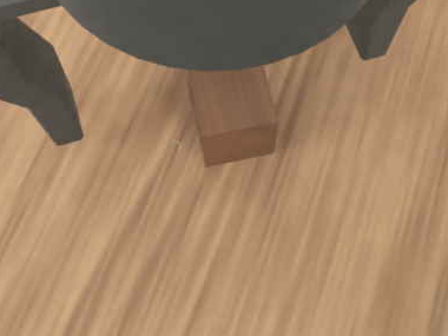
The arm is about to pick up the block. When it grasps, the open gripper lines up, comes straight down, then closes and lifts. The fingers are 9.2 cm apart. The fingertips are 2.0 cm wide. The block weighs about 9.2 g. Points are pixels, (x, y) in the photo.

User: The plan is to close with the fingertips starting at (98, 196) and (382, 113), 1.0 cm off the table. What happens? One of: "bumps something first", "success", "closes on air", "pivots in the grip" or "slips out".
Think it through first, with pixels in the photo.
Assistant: Way in: clear.
The fingers overlap it by 1.4 cm from their tips.
Width at the pads: 2.2 cm
Once gripped, the pads press on it head-on.
Weight: about 9.2 g
Center of mass: (230, 105), 1.2 cm horizontally from the middle of where it's gripped
The pads can hold that.
Answer: success
